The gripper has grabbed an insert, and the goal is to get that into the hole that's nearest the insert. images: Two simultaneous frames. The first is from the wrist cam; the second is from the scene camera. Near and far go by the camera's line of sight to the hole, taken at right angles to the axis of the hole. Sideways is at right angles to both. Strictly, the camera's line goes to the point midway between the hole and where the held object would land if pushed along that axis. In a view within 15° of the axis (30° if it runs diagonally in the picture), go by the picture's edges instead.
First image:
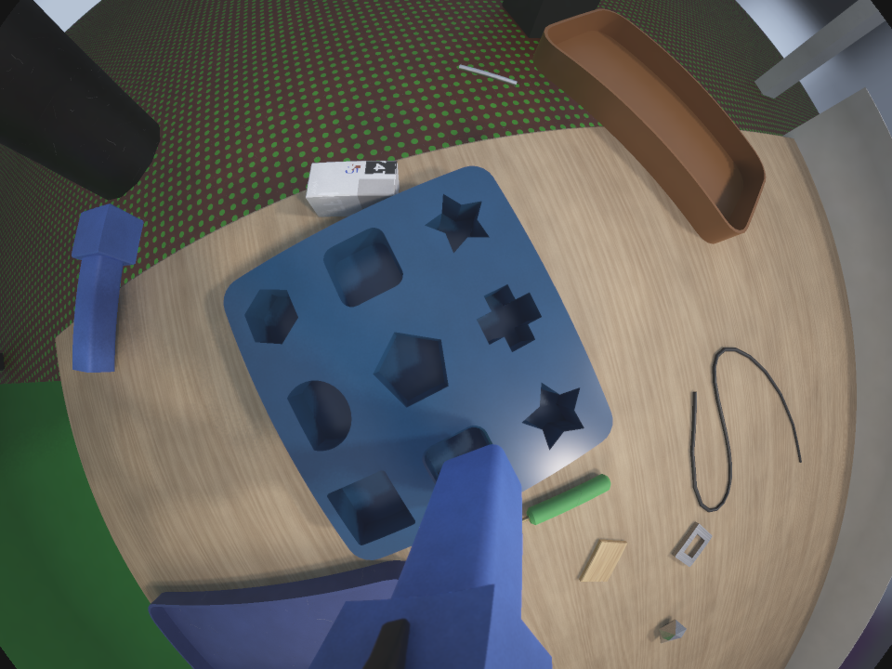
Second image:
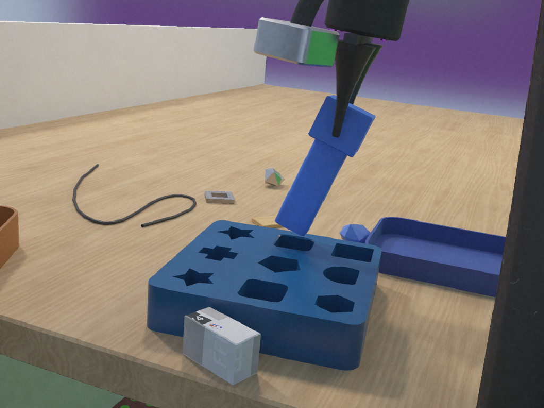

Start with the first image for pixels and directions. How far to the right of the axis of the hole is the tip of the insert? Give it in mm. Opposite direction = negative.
+4.4
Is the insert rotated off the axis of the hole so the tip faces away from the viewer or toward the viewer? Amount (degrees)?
6° toward
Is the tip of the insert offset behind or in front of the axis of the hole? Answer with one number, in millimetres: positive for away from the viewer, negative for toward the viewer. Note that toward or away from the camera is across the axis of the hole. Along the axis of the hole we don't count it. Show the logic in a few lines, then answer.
The first image: tip at [482, 478], hole at [464, 466]
The second image: tip at [291, 225], hole at [294, 242]
Let g be the gap along the axis, d the offset away from the first image's camera, and s the offset to the right in the first image
s ≈ 4.4 mm
In the first image it looks 7.6 mm out along the axis: 0.36 g + 0.93 d - 0.04 s = 7.6
In the second image it looks 13.3 mm out along the axis: 0.94 g + 0.34 d + 0.07 s = 13.3
Solving: g = 12.6 mm, d = 3.5 mm
So: +3.5
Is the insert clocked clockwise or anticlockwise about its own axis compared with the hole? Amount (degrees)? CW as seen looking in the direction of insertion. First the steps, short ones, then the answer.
Across its tip, its midline runs from [453, 488] to [512, 467]
Matched to the hole, that would run from [453, 488] to [512, 467]
So it's rolled about 0°
So: 0°
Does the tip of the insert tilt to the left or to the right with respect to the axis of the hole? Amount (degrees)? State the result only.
19° right
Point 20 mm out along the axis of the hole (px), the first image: [471, 482]
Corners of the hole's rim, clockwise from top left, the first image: [420, 453], [479, 423], [507, 476], [450, 505]
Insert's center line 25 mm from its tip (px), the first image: [475, 517]
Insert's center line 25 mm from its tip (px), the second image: [305, 198]
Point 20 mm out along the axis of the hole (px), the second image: [296, 218]
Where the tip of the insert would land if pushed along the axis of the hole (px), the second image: [290, 240]
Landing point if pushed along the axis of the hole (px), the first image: [476, 468]
